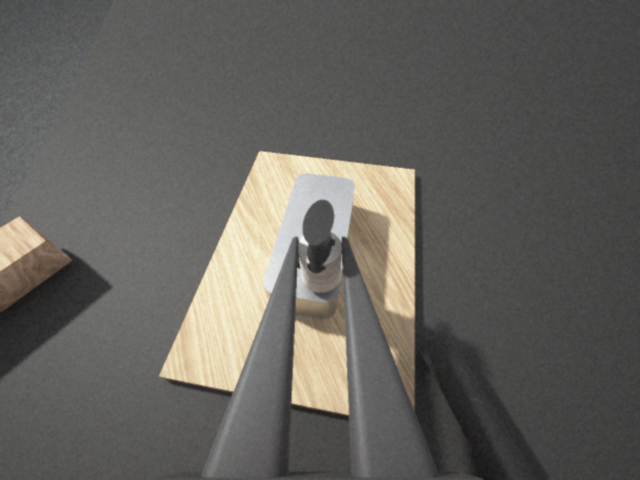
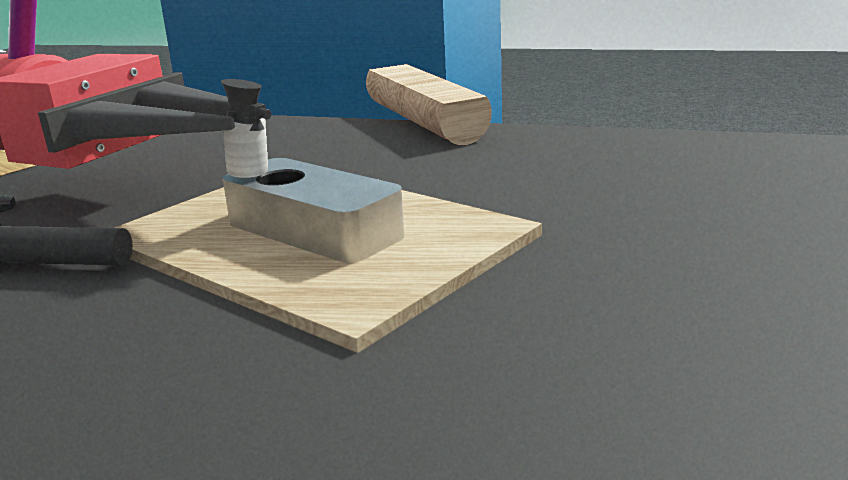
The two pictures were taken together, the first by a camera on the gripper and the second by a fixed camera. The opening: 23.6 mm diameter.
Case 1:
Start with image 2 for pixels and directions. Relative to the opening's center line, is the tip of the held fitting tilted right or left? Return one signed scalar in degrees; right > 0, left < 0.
-4
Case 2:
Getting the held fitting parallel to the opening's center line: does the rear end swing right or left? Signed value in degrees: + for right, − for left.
-4
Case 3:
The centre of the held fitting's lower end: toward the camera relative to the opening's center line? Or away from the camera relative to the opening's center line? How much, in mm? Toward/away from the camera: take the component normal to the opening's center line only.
away, 7 mm
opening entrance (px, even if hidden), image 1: (312, 253)
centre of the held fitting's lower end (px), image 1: (321, 276)
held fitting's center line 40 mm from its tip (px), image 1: (319, 230)
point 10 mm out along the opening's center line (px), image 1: (311, 244)
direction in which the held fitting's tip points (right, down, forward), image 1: [0.03, 0.62, 0.78]
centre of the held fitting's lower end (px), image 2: (247, 171)
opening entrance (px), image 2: (280, 177)
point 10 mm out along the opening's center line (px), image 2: (278, 158)
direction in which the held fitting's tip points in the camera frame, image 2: [-0.02, 0.92, 0.39]
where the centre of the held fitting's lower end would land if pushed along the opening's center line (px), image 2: (248, 176)
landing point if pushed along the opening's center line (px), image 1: (321, 279)
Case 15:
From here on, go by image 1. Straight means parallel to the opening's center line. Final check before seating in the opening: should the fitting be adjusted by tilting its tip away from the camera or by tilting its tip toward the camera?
It should be adjusted by tilting its tip 4° away from the camera.
